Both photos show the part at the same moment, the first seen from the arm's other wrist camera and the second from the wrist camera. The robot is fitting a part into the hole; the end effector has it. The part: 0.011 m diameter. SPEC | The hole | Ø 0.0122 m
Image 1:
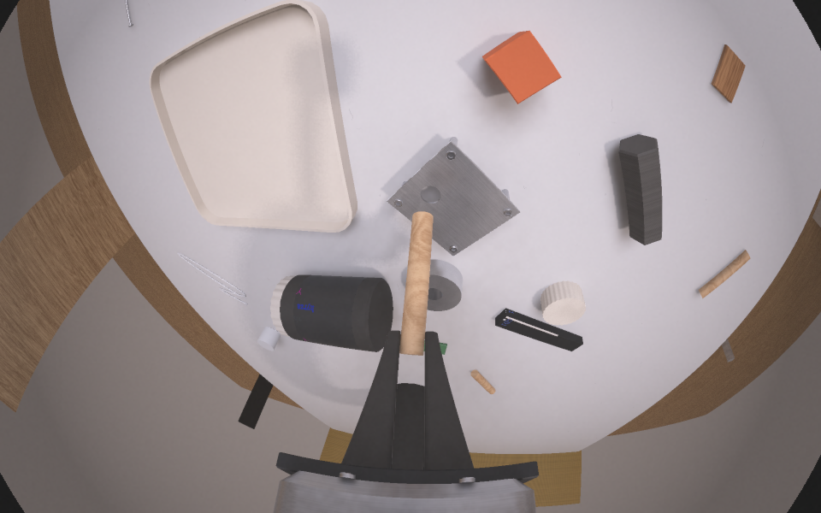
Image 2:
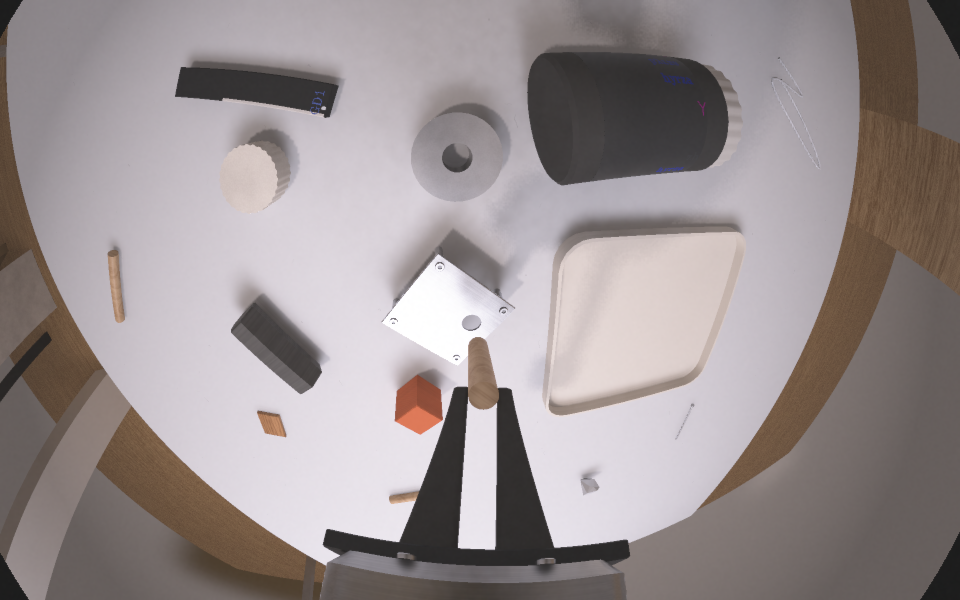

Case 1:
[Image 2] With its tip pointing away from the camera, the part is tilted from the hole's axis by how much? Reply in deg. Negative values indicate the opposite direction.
25

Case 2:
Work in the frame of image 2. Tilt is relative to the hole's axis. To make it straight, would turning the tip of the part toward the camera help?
Yes

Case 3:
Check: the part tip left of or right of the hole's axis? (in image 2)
right

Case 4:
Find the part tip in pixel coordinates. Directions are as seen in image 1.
(422, 216)

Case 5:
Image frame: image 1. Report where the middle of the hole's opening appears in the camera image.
(430, 194)

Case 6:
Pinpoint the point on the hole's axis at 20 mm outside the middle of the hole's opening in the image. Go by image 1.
(425, 213)

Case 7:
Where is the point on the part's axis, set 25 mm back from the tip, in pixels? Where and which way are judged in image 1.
(419, 260)

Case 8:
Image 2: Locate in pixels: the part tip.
(477, 346)

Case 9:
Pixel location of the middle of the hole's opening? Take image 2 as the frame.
(471, 322)

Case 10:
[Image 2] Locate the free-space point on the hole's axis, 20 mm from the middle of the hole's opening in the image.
(475, 343)

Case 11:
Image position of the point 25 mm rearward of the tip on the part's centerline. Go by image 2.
(479, 359)

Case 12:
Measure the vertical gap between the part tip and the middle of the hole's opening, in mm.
23.1

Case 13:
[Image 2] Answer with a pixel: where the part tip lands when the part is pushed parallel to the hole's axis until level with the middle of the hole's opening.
(473, 322)

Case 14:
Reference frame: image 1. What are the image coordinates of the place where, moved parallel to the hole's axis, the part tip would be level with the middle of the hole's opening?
(428, 194)
